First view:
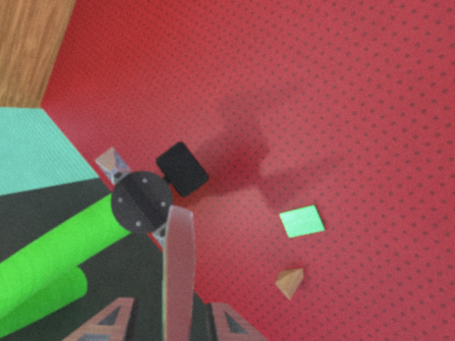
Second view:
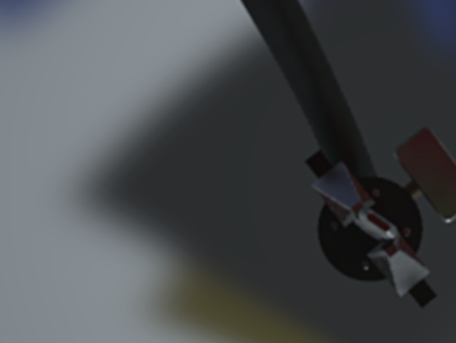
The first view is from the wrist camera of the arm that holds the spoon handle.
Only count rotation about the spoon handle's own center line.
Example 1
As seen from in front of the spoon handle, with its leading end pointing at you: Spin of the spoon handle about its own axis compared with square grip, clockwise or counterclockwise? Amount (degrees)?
counterclockwise, 16.8 degrees
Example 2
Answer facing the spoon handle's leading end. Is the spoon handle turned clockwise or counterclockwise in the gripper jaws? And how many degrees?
counterclockwise, 16.8 degrees
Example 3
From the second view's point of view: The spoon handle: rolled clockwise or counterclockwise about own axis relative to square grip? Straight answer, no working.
counterclockwise
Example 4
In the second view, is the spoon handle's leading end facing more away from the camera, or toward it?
toward
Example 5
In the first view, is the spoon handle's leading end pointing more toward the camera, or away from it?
away
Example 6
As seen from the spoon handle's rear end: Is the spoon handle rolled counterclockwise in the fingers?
no
